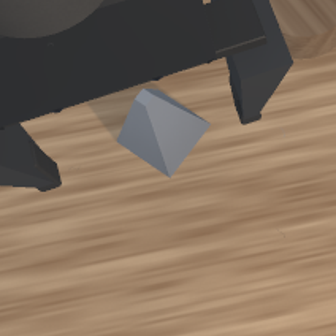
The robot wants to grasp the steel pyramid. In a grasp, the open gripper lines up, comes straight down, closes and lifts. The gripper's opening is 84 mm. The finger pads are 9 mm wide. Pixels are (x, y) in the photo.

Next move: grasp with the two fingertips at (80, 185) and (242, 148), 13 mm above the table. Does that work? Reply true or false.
false
